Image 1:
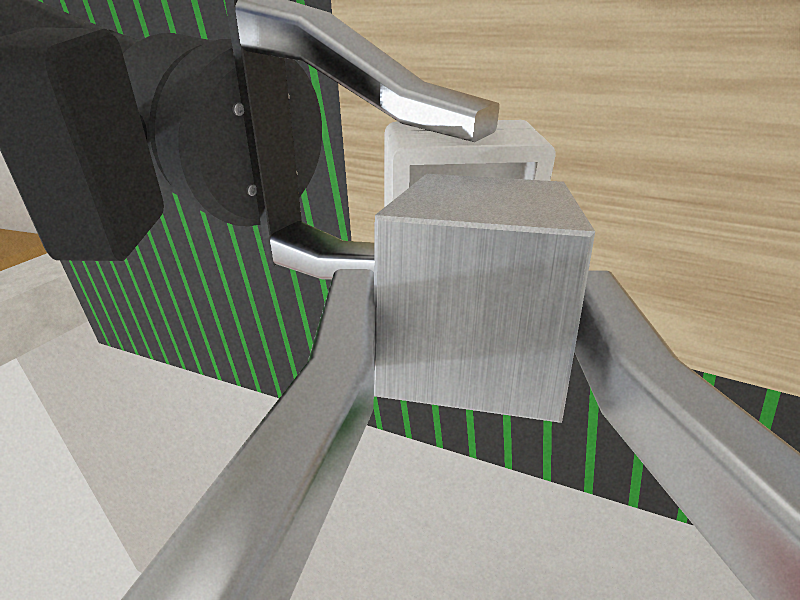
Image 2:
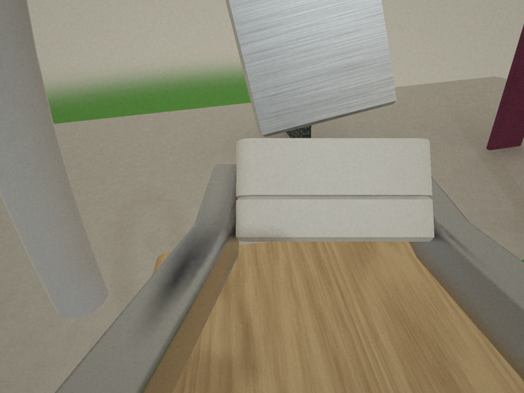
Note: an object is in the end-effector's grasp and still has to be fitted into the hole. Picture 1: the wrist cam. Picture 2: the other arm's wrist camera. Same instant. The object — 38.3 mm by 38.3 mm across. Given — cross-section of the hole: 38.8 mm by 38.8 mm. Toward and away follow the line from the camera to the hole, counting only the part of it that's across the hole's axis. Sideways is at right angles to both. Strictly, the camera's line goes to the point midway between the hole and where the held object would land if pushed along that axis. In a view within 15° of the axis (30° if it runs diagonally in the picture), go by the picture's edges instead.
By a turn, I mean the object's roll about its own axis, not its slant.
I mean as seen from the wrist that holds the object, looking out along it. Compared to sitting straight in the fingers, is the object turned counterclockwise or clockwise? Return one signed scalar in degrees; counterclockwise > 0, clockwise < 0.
-1.0
